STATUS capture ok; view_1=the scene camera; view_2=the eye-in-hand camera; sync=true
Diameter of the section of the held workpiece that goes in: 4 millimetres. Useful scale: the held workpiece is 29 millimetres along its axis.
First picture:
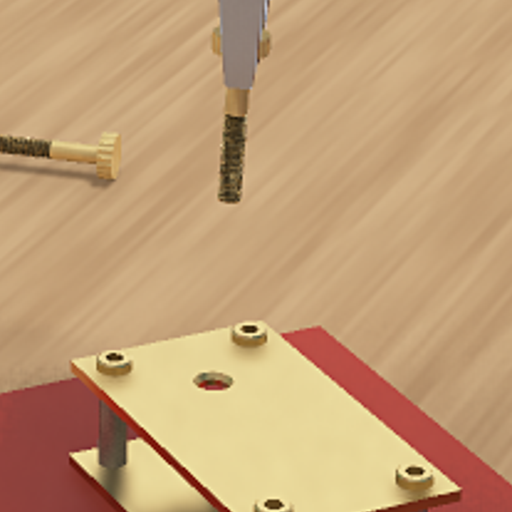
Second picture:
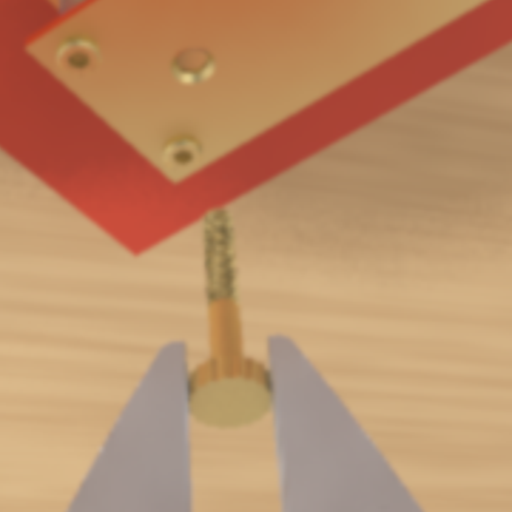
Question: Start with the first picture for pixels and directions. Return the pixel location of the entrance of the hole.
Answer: [213, 381]
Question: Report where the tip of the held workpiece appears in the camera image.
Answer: [229, 199]
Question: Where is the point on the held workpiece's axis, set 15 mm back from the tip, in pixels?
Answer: [235, 113]
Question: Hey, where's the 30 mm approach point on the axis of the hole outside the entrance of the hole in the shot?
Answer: [219, 219]
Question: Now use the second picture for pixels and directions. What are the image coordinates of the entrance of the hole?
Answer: [192, 65]
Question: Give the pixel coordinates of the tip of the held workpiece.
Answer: [217, 218]
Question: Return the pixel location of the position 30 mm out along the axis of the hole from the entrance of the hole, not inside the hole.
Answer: [215, 207]
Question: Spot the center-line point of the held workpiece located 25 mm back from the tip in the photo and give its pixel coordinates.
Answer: [228, 375]
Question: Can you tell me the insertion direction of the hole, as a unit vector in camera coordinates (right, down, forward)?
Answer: [-0.14, -0.69, 0.71]
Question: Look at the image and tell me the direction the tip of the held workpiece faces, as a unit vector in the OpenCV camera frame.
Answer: [-0.07, -0.67, 0.74]
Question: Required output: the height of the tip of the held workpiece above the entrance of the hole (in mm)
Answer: 33.5 mm
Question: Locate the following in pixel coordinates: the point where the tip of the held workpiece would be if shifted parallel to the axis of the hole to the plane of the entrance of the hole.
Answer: [191, 57]
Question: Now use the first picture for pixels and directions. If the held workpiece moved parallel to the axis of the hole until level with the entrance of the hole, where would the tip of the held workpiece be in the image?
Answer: [222, 381]
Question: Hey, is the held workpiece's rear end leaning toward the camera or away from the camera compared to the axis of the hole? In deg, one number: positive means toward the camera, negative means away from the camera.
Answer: -4
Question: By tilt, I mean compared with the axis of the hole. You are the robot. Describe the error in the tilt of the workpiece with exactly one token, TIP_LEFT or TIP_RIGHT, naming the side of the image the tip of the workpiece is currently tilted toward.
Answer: TIP_LEFT
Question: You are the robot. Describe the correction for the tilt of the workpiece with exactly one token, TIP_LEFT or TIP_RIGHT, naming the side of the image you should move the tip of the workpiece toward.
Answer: TIP_RIGHT
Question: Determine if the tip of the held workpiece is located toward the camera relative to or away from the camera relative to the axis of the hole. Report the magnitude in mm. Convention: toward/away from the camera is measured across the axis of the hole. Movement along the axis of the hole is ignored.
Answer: 0.0 mm
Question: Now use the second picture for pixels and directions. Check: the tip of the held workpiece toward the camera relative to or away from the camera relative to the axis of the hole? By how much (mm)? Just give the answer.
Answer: toward, 1.6 mm
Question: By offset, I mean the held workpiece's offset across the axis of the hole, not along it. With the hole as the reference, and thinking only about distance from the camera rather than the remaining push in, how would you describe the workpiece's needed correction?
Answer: Further from the camera
